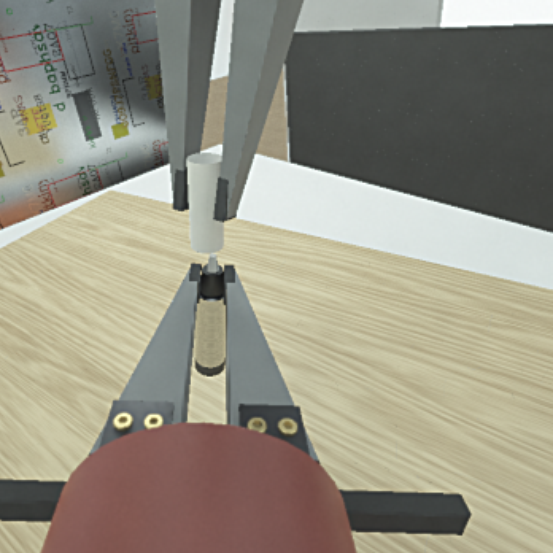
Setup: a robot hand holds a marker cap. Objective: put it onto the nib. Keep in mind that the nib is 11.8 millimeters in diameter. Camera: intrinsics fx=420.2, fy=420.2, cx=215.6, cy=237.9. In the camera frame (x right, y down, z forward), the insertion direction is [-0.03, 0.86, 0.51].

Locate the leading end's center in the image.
[207, 245]

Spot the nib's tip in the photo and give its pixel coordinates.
[212, 255]

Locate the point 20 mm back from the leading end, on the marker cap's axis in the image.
[206, 205]

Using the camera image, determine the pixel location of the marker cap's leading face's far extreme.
[207, 237]

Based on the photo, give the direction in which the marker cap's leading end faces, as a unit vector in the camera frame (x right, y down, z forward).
[0.01, 0.88, 0.48]

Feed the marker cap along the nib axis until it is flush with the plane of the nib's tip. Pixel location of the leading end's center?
[206, 264]

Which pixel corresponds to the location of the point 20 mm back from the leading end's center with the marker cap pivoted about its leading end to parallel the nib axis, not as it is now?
[207, 206]

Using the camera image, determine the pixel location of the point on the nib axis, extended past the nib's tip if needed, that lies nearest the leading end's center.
[213, 236]

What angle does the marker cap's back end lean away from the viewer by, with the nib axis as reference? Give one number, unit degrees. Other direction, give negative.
2

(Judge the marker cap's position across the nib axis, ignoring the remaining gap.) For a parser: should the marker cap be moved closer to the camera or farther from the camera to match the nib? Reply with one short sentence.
It should be moved farther from the camera.

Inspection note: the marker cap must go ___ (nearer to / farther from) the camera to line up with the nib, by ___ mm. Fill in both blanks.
Farther from, 8 mm

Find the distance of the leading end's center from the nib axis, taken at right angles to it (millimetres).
9
